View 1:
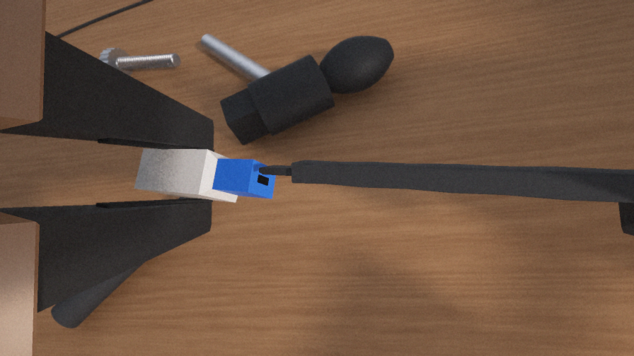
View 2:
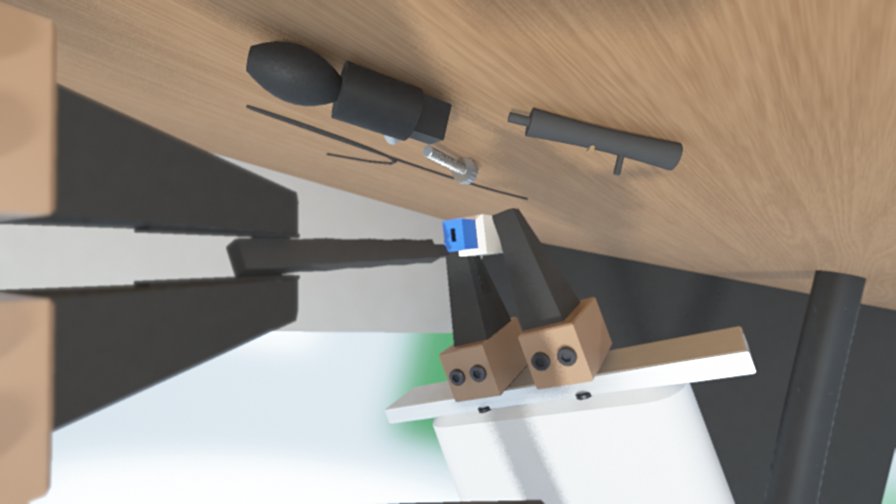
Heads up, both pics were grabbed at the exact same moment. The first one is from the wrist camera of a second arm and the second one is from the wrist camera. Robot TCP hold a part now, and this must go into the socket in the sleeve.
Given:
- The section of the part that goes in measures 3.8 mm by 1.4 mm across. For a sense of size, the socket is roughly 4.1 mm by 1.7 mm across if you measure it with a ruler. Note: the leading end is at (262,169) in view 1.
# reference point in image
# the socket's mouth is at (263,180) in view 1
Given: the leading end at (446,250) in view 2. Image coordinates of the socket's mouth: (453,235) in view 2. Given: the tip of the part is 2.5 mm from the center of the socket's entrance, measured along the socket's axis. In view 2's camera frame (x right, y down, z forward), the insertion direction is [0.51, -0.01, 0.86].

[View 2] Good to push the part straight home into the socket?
Not yet. Turn the part 20° clockwise, as seen from its tail end. Shift the part 4.5 mm toward the top of the picture and 0.8 mm nearer to the camera. Then slide it straight in.

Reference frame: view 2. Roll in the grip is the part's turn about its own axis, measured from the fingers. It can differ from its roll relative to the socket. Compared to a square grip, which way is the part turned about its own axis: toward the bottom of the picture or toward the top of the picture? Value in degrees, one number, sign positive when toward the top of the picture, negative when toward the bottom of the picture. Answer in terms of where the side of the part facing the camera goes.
26

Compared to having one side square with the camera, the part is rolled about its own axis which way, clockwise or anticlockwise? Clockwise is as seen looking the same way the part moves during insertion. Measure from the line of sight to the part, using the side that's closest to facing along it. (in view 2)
anticlockwise
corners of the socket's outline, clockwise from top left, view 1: (258,174), (269,178), (267,186), (256,182)
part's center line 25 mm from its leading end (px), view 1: (394,175)
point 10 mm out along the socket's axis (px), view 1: (306,182)
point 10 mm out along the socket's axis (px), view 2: (434,234)
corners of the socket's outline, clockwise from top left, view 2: (450,228), (455,227), (456,241), (451,242)
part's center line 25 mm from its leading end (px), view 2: (392,252)
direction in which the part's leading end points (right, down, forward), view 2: [0.51, -0.02, 0.86]
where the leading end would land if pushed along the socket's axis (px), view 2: (450,250)
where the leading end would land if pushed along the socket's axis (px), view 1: (252,168)
